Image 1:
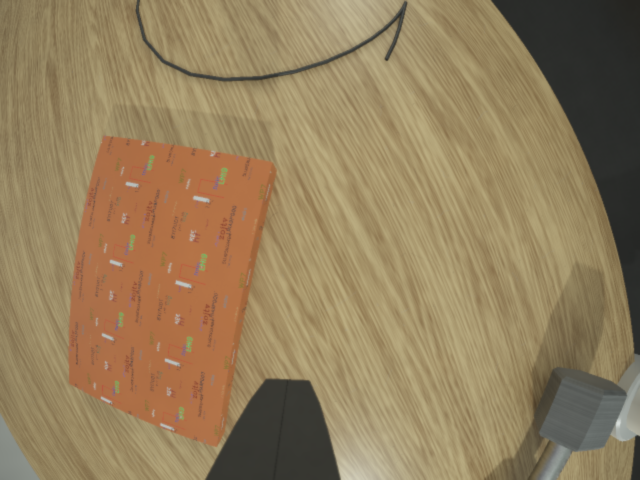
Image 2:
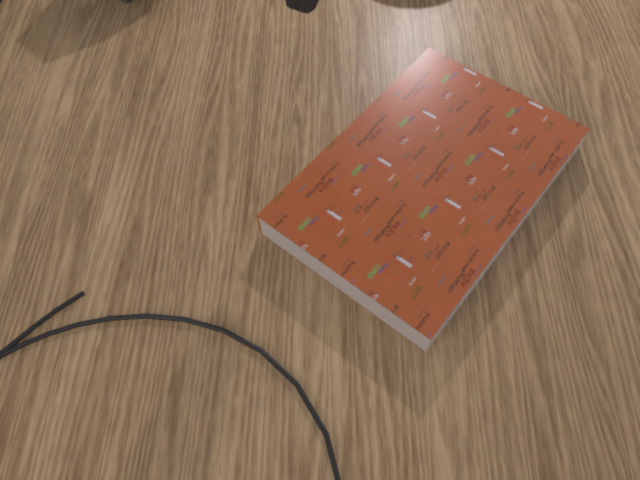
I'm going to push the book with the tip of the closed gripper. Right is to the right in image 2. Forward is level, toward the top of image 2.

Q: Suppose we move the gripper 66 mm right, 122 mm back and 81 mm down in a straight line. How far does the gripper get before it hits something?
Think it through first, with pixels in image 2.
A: Path of the gripper's tip: (300, 9) to (416, 262)
Height above the table: 93 mm to 12 mm
After 143 mm, a finger hits the book at (414, 234).
Answer: About 143 mm
